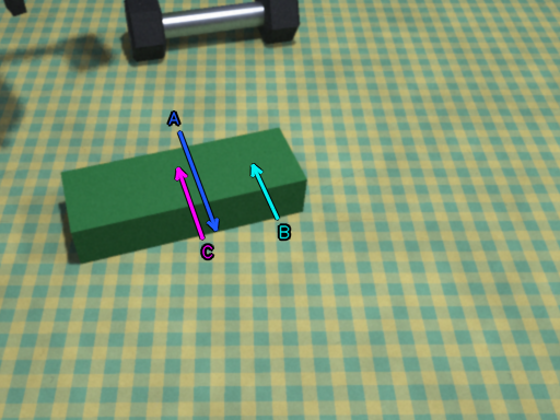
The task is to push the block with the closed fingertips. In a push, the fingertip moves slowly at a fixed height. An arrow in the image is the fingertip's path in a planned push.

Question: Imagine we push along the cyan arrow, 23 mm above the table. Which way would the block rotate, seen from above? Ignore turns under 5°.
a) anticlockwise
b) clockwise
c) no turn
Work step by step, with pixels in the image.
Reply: The push goes from (277, 218) to (253, 165).
In the image, it goes mostly up.
The center of mass is at (184, 192).
The push's line passes right of the center of mass.
Pushing up, right of the center of mass, turns it counterclockwise.
Answer: a
